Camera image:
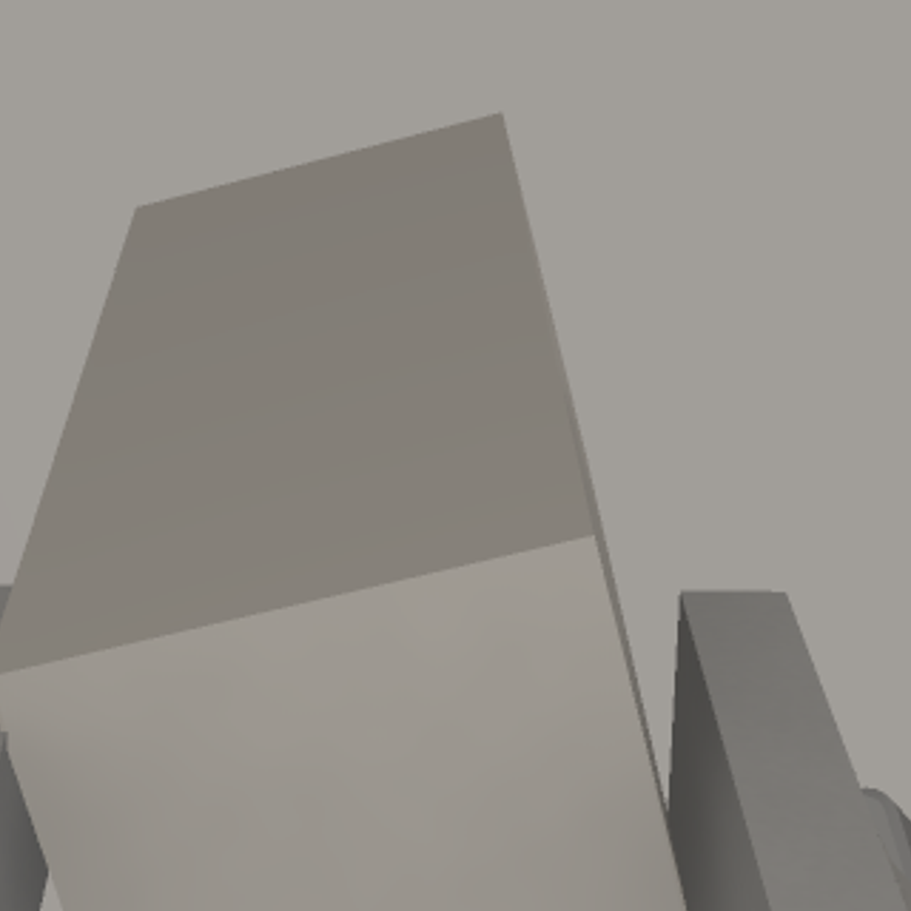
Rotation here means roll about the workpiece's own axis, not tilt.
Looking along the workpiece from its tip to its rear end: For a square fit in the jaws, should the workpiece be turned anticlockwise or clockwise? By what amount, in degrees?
Anticlockwise, 15°
